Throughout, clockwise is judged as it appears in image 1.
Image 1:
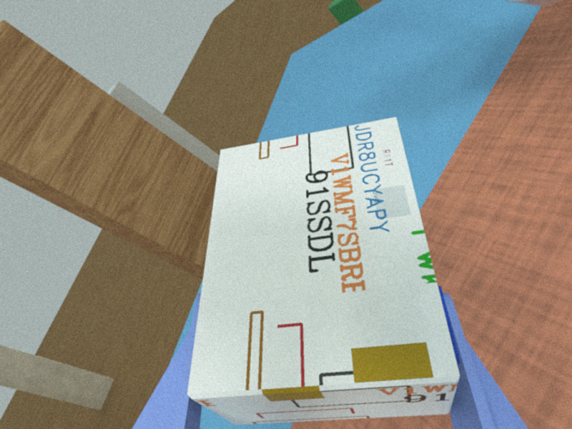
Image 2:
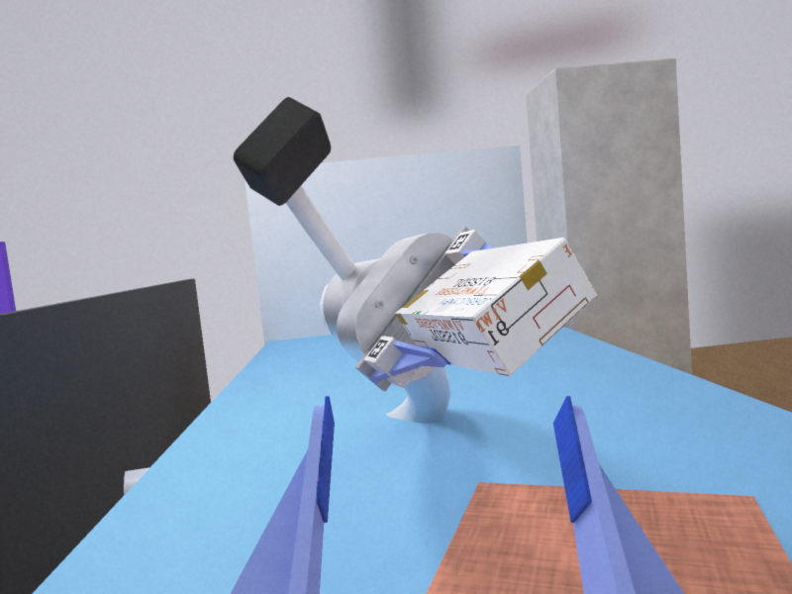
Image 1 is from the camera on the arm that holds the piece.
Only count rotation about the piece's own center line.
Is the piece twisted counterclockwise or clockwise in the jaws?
Counterclockwise
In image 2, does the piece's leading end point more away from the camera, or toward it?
Toward
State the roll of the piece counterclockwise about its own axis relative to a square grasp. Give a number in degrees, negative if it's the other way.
14
